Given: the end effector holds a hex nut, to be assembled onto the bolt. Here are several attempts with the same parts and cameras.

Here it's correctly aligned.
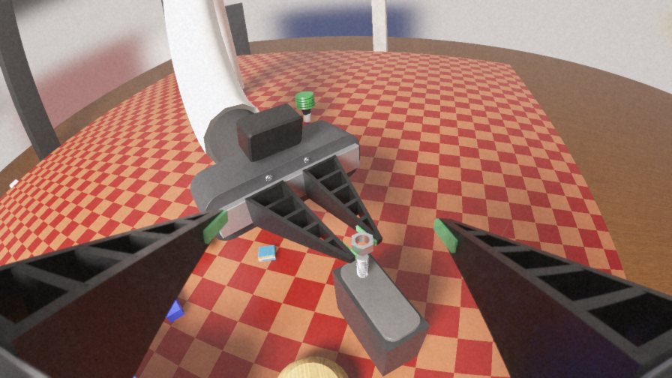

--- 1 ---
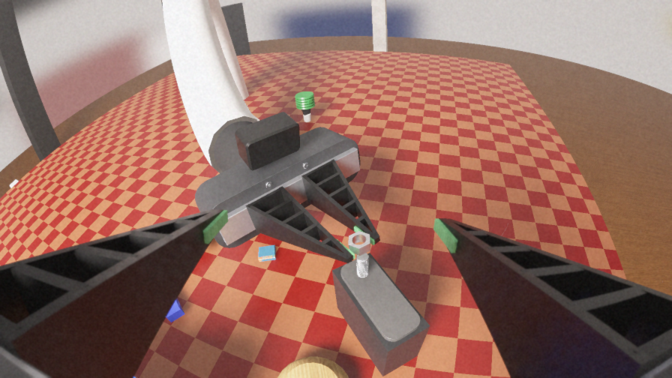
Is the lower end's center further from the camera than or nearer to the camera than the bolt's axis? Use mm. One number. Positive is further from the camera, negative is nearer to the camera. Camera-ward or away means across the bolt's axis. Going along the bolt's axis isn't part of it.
1

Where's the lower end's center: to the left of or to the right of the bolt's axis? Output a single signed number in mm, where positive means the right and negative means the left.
-1

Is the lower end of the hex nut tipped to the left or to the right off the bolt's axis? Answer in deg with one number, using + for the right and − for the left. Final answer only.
4

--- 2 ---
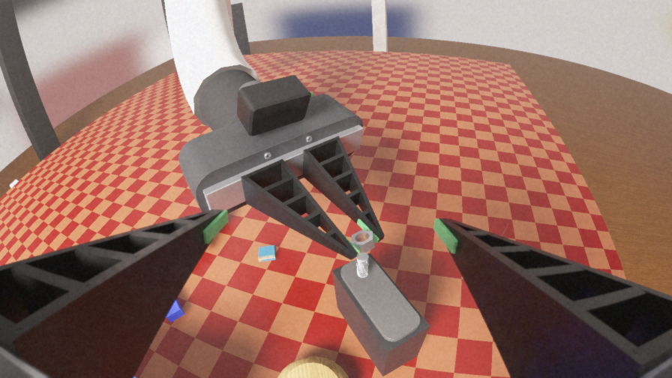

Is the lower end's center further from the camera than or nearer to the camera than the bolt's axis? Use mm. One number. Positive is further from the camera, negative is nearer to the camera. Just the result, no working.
-2

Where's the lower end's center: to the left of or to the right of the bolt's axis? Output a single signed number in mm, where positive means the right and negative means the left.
1

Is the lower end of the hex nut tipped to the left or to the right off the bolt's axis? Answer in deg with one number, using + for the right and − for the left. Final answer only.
12

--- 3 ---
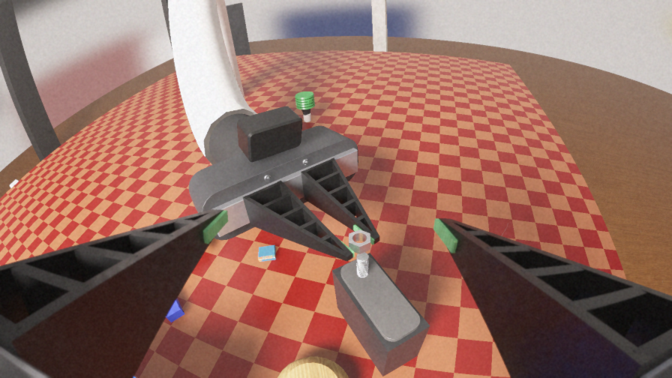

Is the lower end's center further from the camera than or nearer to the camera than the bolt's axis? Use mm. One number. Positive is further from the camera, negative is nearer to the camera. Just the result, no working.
0

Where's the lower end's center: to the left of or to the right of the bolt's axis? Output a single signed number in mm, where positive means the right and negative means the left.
-2

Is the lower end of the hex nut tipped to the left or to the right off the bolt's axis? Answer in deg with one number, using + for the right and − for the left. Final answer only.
-1

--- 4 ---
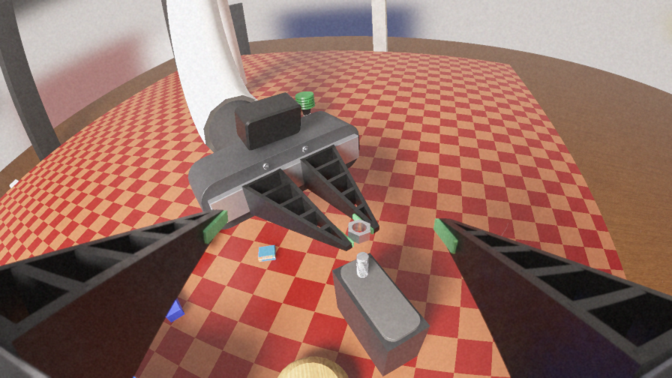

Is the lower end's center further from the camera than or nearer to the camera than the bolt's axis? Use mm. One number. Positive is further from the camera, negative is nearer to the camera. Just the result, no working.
2

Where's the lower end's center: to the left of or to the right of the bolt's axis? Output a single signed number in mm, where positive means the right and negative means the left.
-2

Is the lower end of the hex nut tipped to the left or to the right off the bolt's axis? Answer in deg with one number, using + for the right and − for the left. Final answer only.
-4

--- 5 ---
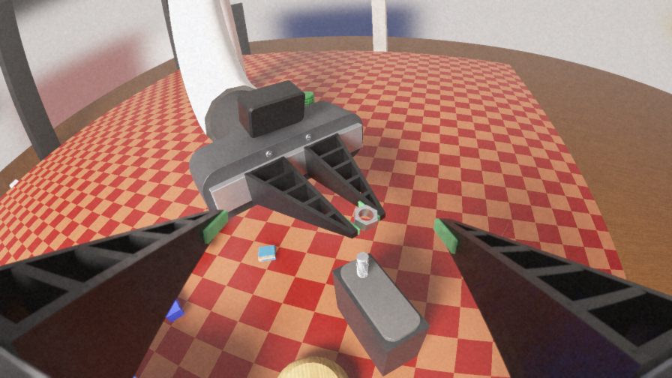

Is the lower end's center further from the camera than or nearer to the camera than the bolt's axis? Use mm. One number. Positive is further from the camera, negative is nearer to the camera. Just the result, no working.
5

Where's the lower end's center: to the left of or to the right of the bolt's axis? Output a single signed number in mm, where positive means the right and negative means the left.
2

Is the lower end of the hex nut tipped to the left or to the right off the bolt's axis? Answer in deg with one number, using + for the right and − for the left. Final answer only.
-7

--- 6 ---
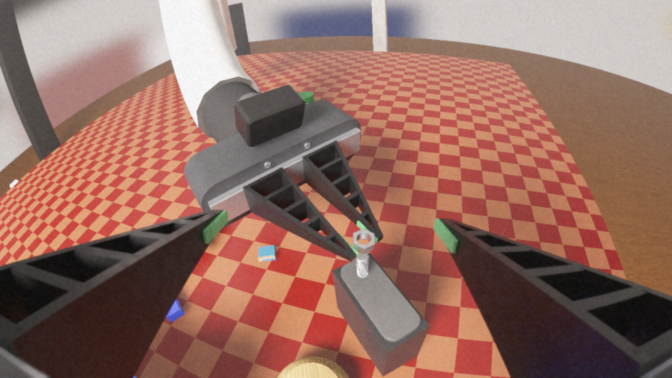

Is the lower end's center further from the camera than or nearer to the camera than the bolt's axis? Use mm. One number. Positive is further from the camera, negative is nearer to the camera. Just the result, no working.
2

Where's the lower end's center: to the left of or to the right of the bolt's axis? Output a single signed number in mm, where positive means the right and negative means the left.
0

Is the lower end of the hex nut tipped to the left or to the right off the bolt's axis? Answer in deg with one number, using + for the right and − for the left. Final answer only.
-4

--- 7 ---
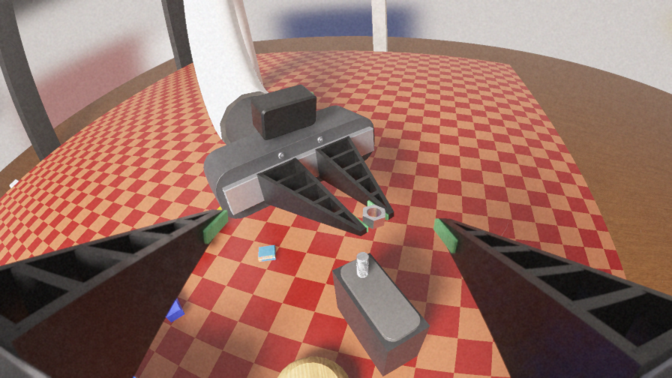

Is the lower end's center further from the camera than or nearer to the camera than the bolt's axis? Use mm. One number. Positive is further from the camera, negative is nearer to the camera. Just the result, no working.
7

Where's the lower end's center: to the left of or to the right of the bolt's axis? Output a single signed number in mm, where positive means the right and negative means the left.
7

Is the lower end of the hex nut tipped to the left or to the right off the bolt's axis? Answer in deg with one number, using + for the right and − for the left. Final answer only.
-4
